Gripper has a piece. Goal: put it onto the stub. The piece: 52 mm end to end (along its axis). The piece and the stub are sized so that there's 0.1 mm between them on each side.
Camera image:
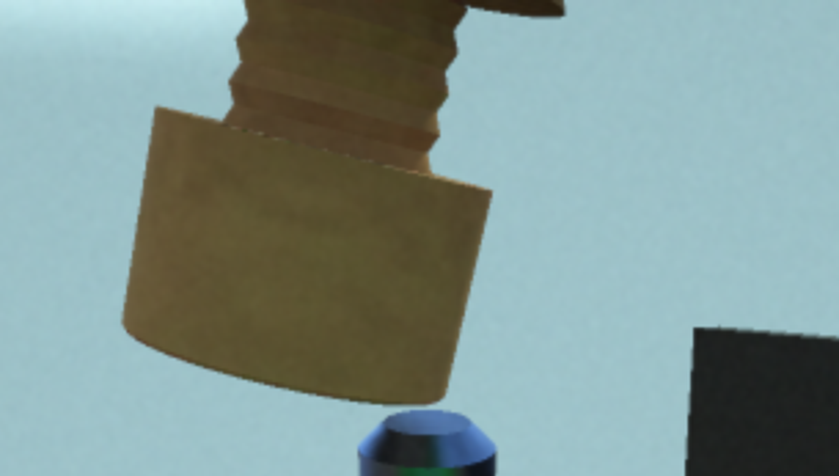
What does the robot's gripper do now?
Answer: Tilt the piece's tail end 13° to the left and 6° nearer to the camera, pivoting on its leading end. Shift the piece 8.6 mm to the right. Then slide it straight on.
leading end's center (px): [286, 361]
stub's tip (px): [427, 422]
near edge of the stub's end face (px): [429, 435]
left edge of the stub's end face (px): [383, 422]
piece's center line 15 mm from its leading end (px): [336, 104]
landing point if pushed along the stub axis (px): [288, 423]
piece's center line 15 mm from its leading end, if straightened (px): [275, 97]
